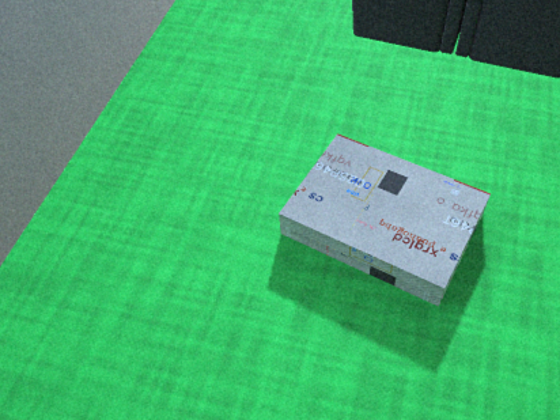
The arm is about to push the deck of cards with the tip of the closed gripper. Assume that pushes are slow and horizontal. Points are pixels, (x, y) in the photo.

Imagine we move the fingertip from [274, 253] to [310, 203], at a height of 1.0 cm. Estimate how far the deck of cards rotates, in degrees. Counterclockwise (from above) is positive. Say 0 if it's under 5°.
-21
